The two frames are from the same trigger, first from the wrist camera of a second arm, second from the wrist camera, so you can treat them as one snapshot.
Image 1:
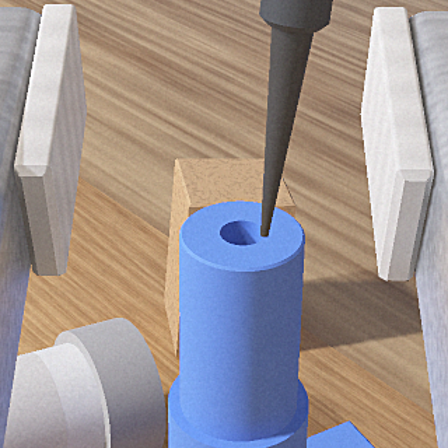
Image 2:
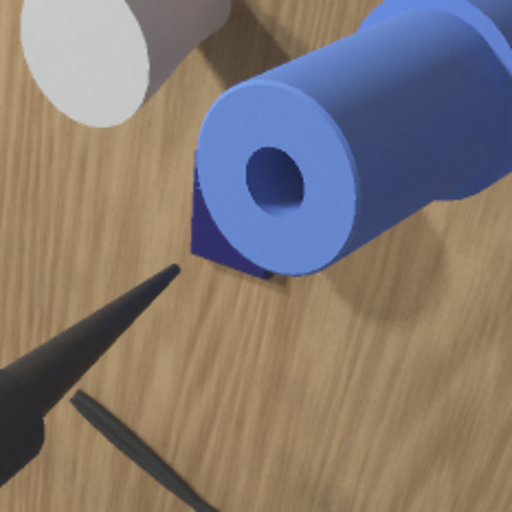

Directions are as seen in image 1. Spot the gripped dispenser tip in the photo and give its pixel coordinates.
(264, 235)
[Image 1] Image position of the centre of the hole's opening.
(242, 232)
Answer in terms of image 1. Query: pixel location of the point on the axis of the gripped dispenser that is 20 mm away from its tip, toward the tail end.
(281, 109)
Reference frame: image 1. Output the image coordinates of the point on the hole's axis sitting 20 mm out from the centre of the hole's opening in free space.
(244, 120)
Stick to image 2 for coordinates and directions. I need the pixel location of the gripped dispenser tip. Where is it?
(175, 269)
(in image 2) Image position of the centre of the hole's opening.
(274, 182)
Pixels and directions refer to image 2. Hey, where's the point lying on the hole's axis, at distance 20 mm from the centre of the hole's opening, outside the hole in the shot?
(156, 245)
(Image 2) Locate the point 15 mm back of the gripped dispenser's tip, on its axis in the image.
(103, 328)
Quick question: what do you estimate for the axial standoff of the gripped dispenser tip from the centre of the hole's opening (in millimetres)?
7
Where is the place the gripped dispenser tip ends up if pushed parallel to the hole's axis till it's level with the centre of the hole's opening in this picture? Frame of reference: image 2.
(214, 247)
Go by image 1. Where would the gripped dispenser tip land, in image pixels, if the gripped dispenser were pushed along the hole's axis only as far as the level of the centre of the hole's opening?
(263, 275)
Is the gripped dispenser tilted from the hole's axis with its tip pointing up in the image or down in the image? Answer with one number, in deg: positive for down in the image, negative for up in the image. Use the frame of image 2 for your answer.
-6
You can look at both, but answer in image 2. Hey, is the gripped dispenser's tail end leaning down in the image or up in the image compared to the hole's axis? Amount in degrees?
6° down
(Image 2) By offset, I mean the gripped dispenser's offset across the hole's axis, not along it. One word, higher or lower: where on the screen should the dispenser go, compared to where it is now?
higher
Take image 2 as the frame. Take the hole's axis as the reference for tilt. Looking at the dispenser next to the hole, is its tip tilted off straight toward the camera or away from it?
Its tip is tilted off away from the camera.
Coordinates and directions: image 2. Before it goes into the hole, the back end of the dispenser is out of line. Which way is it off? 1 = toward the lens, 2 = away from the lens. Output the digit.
1
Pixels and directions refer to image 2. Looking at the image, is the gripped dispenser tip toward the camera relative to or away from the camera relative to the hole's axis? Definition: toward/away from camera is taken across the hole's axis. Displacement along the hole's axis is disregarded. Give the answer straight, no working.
Away
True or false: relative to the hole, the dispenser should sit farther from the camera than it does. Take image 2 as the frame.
False
